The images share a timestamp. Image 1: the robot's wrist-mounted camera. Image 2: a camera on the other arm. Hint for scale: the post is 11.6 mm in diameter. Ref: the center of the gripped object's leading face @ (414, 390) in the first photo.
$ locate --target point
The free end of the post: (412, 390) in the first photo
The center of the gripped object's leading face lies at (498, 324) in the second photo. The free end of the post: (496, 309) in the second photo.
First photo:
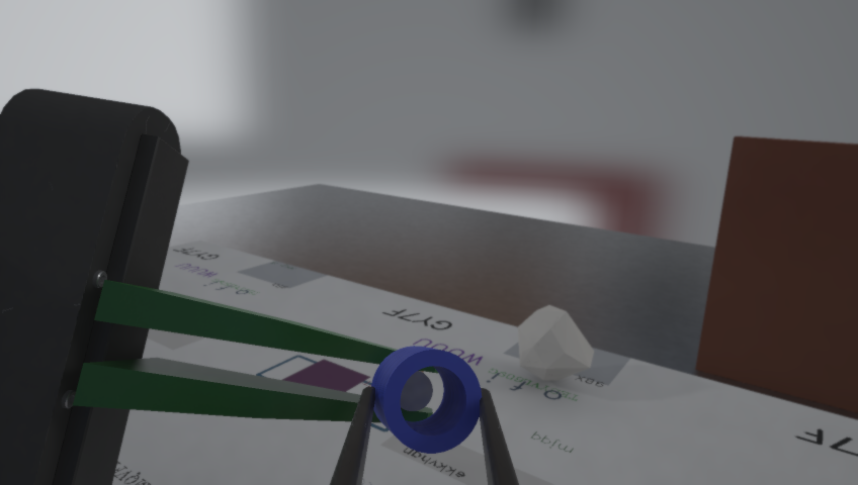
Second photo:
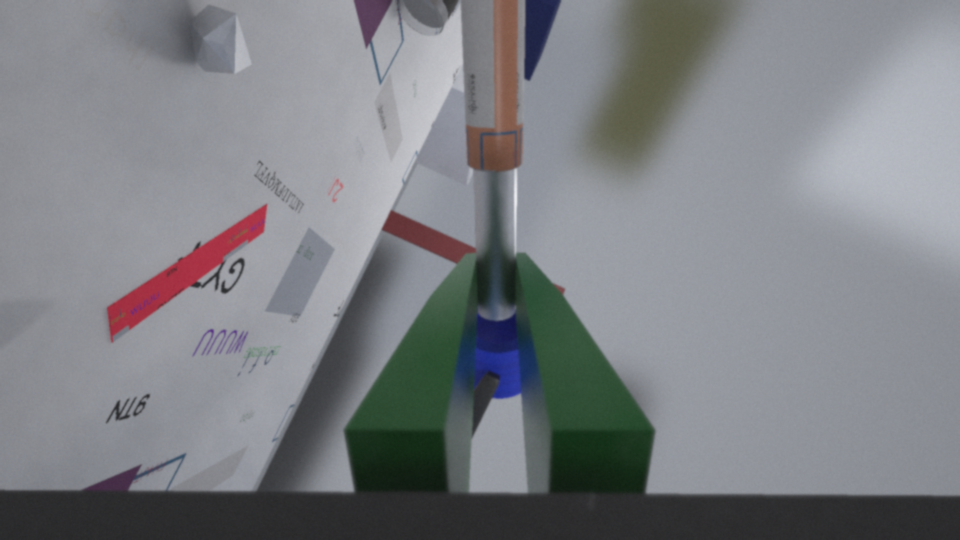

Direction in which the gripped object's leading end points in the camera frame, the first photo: [-0.25, 0.13, 0.96]

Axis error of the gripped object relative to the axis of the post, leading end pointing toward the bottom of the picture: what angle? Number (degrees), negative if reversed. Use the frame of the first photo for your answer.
-1.0
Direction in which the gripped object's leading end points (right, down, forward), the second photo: [-0.04, -0.80, -0.59]
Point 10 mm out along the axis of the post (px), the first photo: (415, 394)
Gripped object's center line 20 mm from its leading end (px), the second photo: (499, 367)

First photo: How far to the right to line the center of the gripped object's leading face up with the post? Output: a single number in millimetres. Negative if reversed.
-0.1
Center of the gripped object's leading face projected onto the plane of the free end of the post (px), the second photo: (498, 309)
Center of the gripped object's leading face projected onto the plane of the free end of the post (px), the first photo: (413, 388)

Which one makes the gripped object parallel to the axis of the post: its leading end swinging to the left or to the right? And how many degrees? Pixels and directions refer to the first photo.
Right, 8.8 deg
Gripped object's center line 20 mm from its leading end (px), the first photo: (432, 400)

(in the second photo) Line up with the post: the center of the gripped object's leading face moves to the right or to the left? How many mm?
Left, 0.5 mm
